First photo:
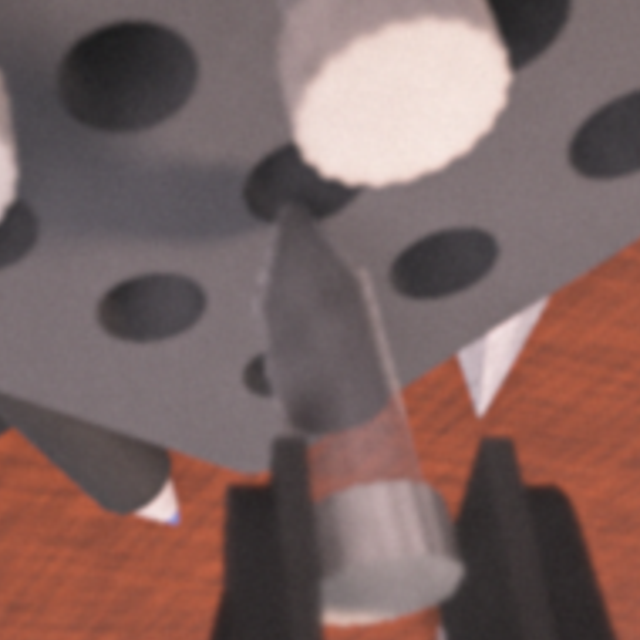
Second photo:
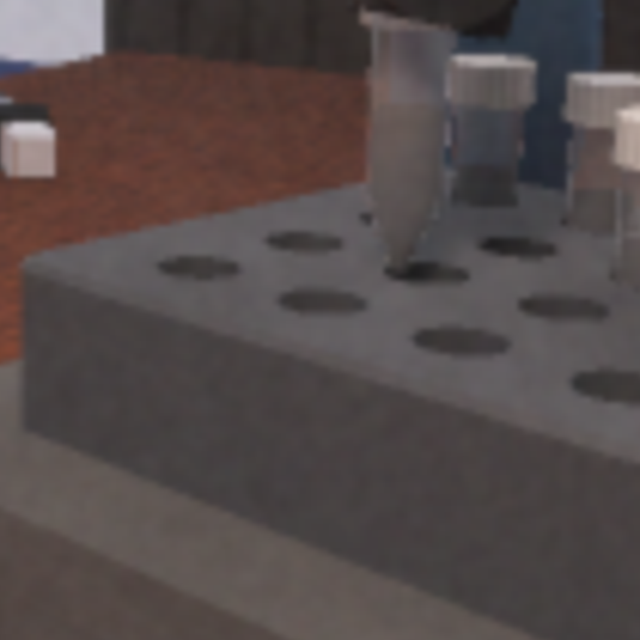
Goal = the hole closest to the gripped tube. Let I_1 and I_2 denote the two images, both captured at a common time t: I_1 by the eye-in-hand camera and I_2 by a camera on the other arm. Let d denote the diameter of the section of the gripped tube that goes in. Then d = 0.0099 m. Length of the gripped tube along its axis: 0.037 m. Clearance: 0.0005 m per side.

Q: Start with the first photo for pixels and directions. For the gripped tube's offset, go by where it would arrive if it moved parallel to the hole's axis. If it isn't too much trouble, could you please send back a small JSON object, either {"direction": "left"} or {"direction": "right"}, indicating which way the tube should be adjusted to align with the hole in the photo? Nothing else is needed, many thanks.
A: {"direction": "right"}

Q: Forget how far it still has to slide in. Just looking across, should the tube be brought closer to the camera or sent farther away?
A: closer

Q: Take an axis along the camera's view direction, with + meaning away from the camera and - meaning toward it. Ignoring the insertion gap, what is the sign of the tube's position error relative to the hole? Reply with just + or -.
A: +
